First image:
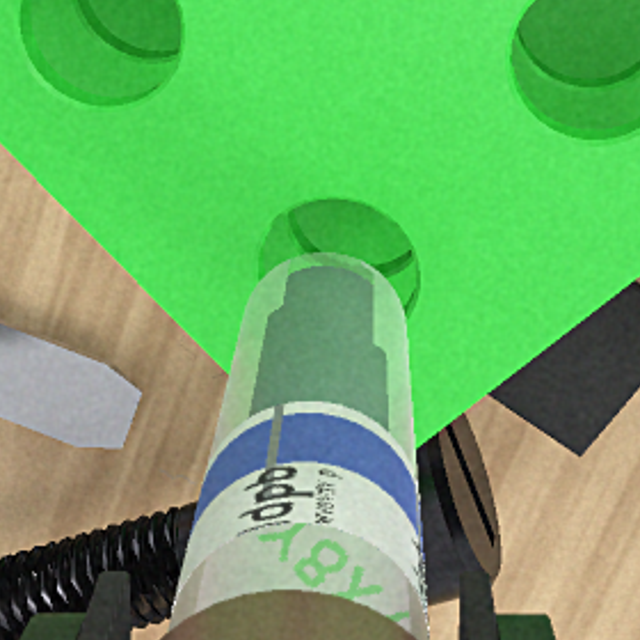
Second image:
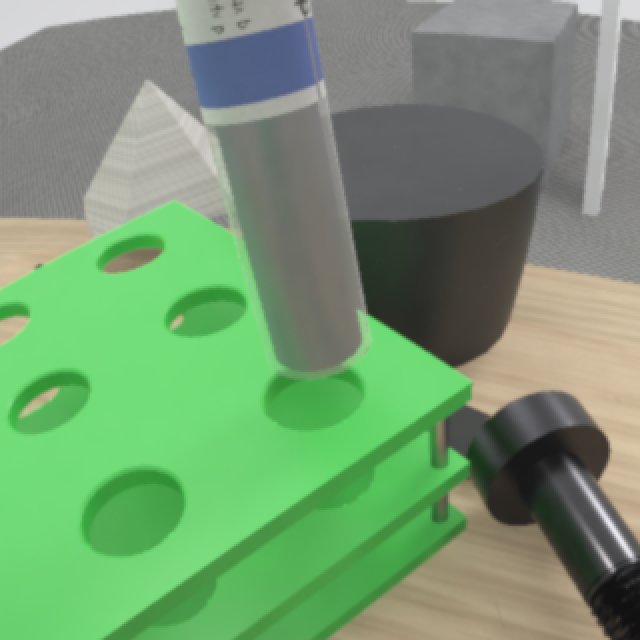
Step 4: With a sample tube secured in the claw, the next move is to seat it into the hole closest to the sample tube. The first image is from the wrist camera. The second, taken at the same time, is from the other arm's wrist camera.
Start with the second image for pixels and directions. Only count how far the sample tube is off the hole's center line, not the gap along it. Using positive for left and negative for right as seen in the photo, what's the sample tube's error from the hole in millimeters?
-3.0 mm

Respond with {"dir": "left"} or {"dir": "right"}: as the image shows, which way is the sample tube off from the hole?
{"dir": "right"}

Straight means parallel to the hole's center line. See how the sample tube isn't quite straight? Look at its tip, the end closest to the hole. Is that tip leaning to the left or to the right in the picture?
Right

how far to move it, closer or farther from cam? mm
farther, 0.6 mm

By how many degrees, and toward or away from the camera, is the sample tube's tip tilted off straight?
7 degrees, toward the camera.

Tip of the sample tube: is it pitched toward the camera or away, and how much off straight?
Toward, 7°

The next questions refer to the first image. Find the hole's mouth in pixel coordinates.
(335, 276)

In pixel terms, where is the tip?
(324, 328)

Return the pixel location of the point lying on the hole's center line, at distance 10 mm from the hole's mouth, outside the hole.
(326, 303)

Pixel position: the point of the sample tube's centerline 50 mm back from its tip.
(311, 481)

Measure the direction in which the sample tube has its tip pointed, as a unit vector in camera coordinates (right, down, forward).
[0.00, -0.23, 0.97]

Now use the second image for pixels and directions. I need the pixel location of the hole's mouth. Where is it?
(313, 392)

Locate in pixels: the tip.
(320, 352)

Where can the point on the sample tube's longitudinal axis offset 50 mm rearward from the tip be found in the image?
(270, 132)

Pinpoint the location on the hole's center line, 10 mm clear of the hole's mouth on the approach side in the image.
(307, 359)

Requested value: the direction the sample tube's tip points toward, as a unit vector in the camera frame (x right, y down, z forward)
[0.13, 0.73, 0.67]

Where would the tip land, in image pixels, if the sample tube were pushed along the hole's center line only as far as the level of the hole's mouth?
(326, 392)

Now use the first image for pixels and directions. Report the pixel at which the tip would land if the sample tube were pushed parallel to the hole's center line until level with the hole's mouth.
(335, 295)

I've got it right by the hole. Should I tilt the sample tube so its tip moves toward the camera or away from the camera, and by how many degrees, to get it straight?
Tip toward the camera, 7°

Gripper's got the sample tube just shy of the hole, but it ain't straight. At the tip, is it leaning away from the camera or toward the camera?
Away
